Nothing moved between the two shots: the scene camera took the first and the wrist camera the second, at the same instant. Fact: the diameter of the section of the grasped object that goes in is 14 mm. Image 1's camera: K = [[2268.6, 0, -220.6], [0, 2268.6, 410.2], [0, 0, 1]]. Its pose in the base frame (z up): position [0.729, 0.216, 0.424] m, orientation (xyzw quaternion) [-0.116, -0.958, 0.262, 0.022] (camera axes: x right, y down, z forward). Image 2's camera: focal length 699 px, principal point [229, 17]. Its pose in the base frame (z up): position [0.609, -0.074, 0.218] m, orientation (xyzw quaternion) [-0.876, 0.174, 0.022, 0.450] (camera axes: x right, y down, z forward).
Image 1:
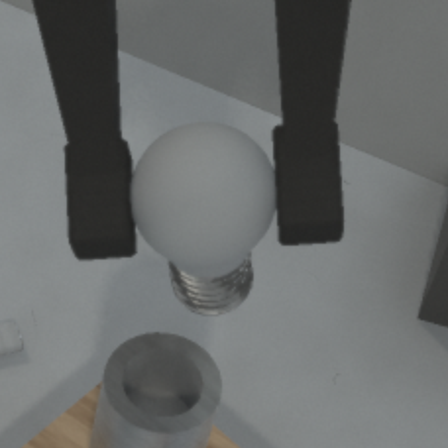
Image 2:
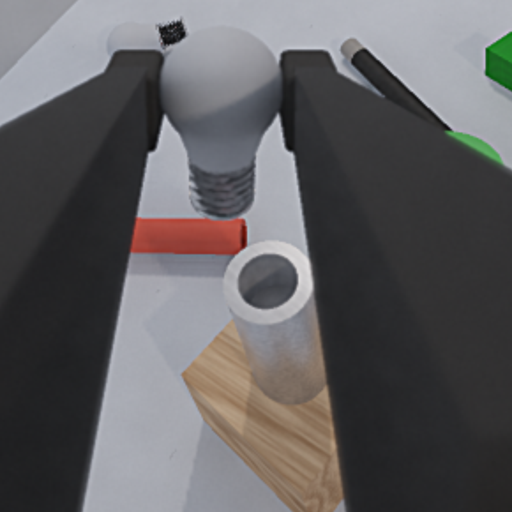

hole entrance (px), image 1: [162, 382]
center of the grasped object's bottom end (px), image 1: [212, 281]
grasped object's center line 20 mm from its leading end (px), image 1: [206, 222]
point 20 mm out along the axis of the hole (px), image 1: [177, 323]
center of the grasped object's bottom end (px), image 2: [222, 197]
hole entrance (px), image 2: [267, 280]
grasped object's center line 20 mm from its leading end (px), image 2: [221, 124]
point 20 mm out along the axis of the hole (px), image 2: [252, 229]
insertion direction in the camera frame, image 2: [0.19, 0.78, 0.59]
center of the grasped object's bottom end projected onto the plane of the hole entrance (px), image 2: [249, 284]
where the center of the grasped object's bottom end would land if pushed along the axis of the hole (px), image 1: [186, 381]

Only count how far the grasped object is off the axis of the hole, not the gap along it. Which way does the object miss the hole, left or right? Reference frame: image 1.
right

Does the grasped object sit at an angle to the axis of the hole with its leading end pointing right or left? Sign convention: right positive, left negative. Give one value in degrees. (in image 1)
9.7

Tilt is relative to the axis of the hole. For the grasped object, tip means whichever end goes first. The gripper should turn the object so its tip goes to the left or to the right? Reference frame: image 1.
So the tip goes to the left.

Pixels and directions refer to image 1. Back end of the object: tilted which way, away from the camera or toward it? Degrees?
Toward the camera, 7.7°

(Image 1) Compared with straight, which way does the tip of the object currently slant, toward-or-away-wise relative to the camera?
Away from the camera

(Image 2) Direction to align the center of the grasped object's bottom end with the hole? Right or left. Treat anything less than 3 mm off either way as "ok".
right

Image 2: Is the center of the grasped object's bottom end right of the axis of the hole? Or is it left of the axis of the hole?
left
